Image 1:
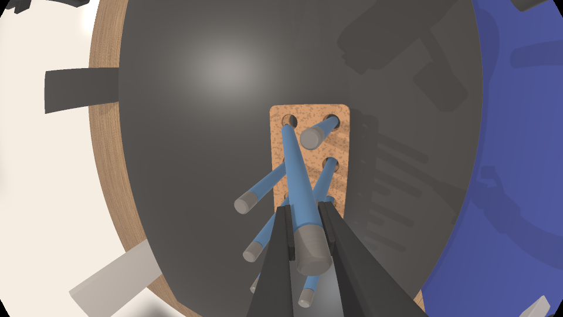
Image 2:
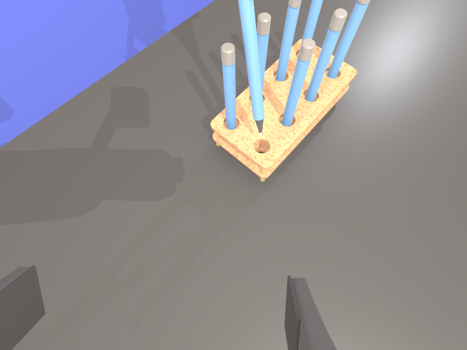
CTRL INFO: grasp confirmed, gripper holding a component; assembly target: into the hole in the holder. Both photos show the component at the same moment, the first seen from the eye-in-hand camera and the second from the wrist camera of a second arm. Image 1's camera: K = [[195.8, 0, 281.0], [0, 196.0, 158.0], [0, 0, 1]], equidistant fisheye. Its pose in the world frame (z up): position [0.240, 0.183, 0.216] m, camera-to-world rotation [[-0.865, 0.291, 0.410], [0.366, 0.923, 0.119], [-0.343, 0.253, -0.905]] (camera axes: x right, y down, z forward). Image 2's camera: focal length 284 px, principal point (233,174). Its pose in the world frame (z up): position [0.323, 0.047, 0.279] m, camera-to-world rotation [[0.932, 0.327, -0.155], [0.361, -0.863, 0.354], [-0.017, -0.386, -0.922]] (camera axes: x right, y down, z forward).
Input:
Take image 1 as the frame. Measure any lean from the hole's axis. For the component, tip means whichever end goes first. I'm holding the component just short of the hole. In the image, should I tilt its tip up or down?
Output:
Down
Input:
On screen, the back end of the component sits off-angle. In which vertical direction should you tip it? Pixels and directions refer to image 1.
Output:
Up
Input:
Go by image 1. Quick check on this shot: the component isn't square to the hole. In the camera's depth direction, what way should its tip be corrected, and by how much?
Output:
Toward the camera, 18.6°
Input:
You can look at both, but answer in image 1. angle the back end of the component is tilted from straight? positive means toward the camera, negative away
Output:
+18.6°
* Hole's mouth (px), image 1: (289,122)
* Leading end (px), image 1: (286,123)
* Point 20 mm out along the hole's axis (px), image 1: (282,124)
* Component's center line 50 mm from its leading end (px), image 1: (290,145)
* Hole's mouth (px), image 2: (261,145)
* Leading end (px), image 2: (261,136)
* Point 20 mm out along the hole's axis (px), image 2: (263,134)
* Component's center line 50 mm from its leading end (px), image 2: (255,84)
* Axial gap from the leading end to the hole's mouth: 15.3 mm
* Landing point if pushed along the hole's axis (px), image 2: (259,144)
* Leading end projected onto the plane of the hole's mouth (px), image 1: (291,122)
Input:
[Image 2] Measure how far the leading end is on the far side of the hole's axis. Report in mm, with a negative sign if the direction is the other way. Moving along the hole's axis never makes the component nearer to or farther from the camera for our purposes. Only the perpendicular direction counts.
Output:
0.8
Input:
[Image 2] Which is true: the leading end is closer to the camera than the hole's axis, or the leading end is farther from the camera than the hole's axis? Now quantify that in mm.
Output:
Farther, 0.8 mm
